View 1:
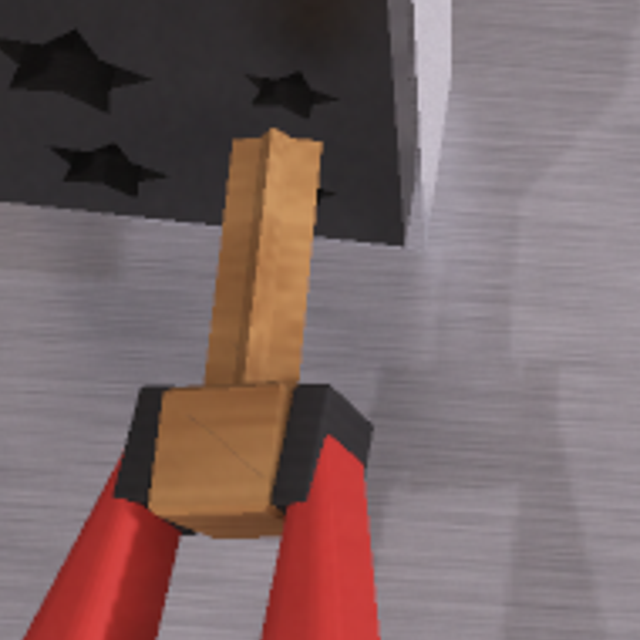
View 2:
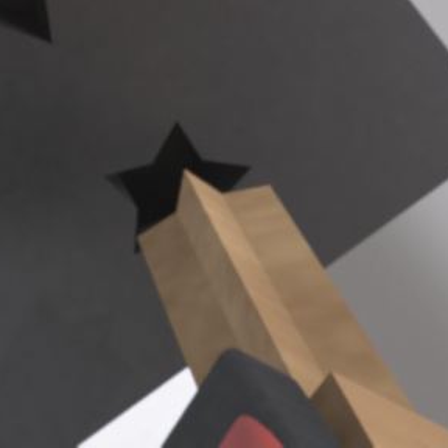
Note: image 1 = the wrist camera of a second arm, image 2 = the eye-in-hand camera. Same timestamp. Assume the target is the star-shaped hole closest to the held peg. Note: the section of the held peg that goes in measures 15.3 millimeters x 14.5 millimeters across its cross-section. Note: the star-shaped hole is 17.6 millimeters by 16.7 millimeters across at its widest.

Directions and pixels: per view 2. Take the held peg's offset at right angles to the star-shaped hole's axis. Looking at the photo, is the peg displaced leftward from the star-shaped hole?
No
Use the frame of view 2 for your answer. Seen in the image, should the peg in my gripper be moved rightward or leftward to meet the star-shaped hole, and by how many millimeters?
Leftward, 0.9 mm
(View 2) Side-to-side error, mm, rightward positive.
0.9 mm
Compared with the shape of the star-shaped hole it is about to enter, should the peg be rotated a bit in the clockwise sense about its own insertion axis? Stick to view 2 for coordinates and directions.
Yes
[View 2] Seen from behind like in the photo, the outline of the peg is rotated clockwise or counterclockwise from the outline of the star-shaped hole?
counterclockwise
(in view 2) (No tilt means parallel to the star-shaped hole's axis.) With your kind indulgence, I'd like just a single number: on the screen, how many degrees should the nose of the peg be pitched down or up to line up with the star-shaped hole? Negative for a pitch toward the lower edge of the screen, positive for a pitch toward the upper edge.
-6°
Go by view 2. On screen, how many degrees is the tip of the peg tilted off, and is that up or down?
6°, up
